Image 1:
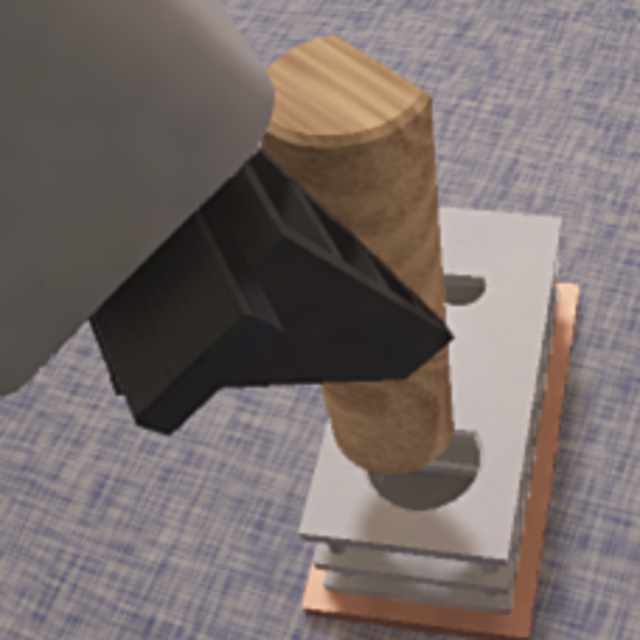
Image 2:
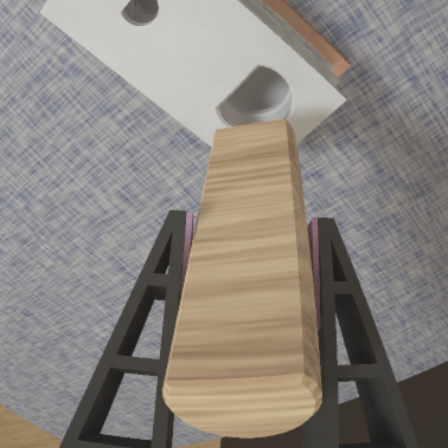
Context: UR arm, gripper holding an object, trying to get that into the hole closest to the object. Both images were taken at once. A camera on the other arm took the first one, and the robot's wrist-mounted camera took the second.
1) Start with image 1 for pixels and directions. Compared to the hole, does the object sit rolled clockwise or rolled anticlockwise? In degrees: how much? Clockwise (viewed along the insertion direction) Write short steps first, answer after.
Across its tip, its midline runs from (361, 449) to (426, 398)
Matched to the hole, that would run from (385, 460) to (403, 388)
So it's rolled about 37° clockwise
Answer: clockwise, 37°
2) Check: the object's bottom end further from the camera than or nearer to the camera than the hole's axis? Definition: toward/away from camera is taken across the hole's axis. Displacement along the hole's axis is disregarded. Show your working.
Image 1: tip at (394, 423), hole at (422, 457)
Image 2: tip at (254, 143), hole at (254, 102)
Let g be the gap along the axis, d the offset away from image 1's camera, and s the offset to the right in image 1
s ≈ -4.8 mm
In image 1 it looks 8.4 mm out along the axis: 0.51 g + 0.86 d + 0.02 s = 8.4
In image 2 it looks 13.5 mm out along the axis: 0.42 g - 0.31 d - 0.85 s = 13.5
Solving: g = 20.7 mm, d = -2.4 mm
Answer: nearer
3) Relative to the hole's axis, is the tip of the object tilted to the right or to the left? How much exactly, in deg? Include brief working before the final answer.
Tip at (394, 423)
50 mm back along its center line: (370, 272)
If it were straight, that would be at (362, 275)
The difference has a component of 7.8 px to the right
At about 5.61 px/mm, that's 7.8 / 5.61 = 1.4 mm
Its rear end leans asin(1.4 / 50) = 2° that way, so its tip points to the left
Answer: left, 2°
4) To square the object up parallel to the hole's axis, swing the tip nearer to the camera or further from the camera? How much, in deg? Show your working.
Tip at (394, 423)
50 mm back along its center line: (370, 272)
If it were straight, that would be at (362, 275)
The difference has a component of 1.6 px further from the camera
At about 4.18 px/mm, that's 1.6 / 4.18 = 0.4 mm
Its rear end leans asin(0.4 / 50) = 0° that way
Answer: 0°
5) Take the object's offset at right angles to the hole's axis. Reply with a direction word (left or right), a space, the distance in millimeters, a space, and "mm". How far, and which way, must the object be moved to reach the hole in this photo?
right 4.8 mm
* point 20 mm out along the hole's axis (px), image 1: (414, 412)
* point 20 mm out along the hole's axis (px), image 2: (253, 128)
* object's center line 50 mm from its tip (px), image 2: (250, 243)
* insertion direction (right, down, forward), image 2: [0.10, -0.50, 0.86]
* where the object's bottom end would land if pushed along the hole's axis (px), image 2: (255, 115)
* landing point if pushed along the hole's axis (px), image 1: (404, 469)
